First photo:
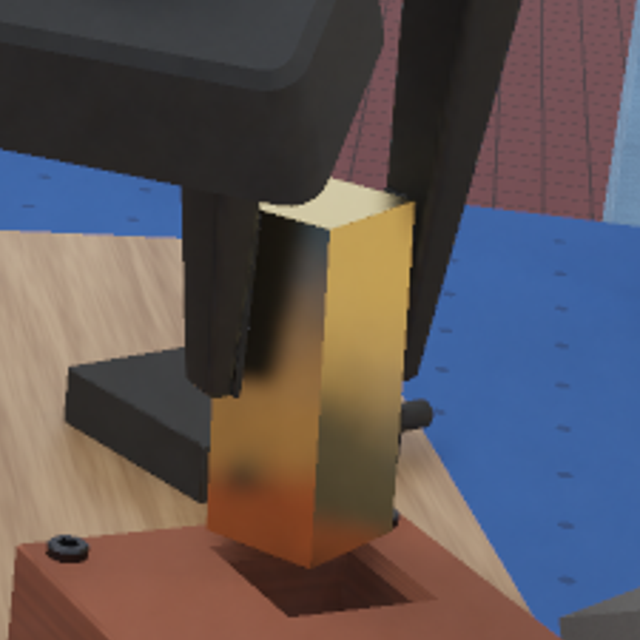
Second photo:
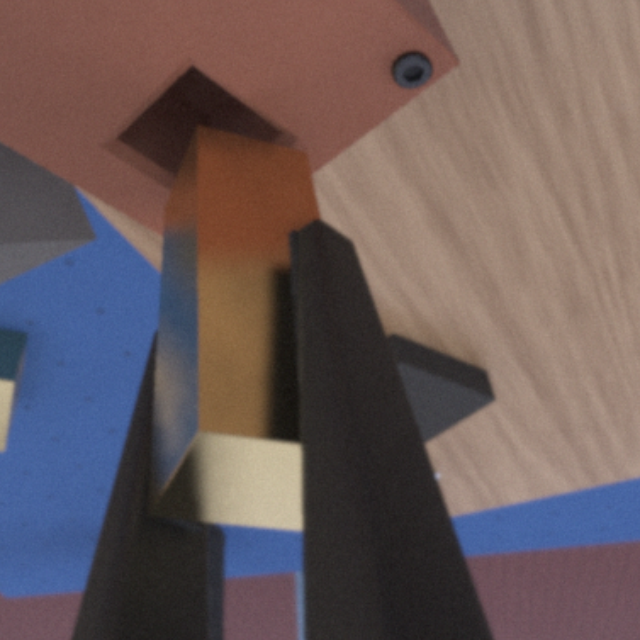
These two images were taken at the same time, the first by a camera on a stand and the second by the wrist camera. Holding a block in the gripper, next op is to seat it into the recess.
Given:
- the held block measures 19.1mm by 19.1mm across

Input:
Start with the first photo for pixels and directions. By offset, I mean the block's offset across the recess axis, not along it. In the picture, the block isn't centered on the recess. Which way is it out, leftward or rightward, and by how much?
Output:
Leftward, 4.0 mm
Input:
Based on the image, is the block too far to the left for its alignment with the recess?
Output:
Yes
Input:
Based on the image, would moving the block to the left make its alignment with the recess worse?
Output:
Yes
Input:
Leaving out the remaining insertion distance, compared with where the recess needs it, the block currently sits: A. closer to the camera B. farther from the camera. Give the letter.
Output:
B
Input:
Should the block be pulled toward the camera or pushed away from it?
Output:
pulled
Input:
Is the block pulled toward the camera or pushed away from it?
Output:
pushed
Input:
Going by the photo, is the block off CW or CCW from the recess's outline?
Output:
It's off 23° CCW.
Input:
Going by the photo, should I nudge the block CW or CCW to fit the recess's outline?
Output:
Nudge it 23° CW.
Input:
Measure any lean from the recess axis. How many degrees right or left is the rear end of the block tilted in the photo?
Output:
4° left.
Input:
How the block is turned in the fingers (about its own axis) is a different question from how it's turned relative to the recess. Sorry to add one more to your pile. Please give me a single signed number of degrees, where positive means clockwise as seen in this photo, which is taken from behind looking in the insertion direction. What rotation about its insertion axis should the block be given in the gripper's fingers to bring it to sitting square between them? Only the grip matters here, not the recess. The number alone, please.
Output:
23
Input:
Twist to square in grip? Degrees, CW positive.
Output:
+23°
